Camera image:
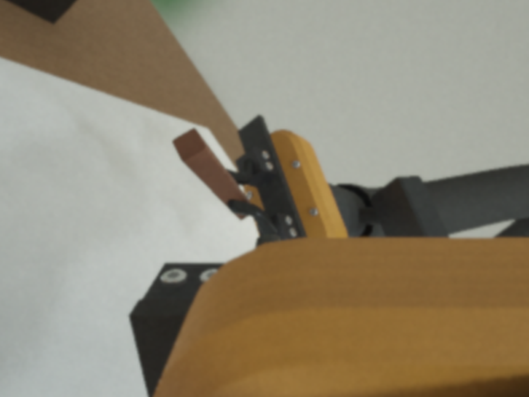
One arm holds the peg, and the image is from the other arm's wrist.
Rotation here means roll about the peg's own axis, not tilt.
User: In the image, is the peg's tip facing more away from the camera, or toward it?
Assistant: toward
